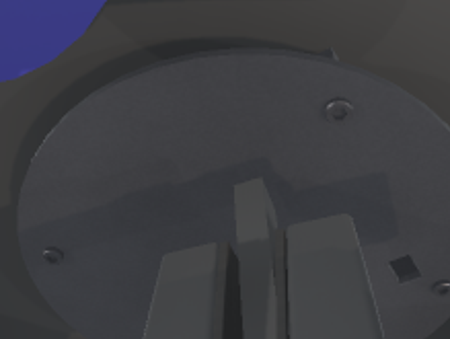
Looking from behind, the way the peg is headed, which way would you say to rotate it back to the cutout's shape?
Counterclockwise.
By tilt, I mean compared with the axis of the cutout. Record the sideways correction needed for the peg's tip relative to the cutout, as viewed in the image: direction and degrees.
Right, 5°
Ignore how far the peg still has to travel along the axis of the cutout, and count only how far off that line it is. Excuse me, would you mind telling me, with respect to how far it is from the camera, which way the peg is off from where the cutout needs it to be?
Too near the camera
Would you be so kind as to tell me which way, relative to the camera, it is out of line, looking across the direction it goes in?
Toward the camera
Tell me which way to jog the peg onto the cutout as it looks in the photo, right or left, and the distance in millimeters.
Right, 28 millimeters
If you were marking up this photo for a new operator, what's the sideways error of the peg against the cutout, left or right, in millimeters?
Left, 28 mm
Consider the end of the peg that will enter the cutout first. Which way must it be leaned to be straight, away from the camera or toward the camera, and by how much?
Toward the camera, 3°
